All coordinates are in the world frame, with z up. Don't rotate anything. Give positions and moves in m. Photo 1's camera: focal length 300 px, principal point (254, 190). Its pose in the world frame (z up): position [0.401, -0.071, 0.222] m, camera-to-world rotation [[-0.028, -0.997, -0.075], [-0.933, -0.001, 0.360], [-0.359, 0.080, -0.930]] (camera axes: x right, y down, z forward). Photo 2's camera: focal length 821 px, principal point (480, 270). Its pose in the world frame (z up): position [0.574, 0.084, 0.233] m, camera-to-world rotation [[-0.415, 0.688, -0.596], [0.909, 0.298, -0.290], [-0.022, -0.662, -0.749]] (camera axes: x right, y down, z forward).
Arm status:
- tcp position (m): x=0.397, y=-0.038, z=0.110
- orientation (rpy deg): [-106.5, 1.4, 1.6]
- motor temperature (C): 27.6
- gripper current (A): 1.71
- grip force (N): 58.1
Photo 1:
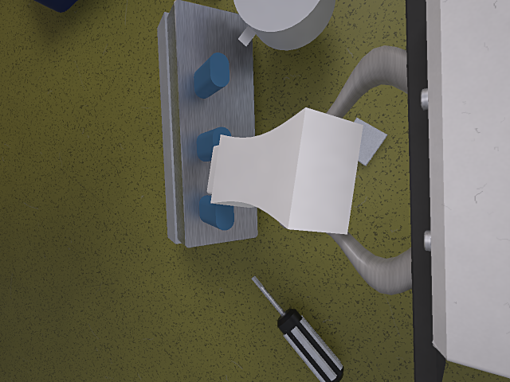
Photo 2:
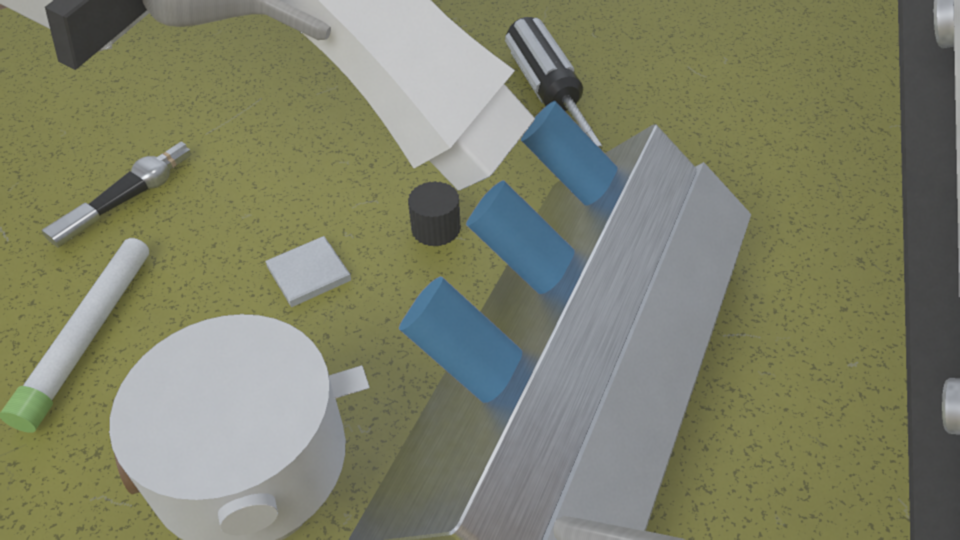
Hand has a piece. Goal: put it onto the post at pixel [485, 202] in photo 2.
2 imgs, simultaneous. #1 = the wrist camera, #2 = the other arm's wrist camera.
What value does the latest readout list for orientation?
[-106.5, 1.4, 1.6]
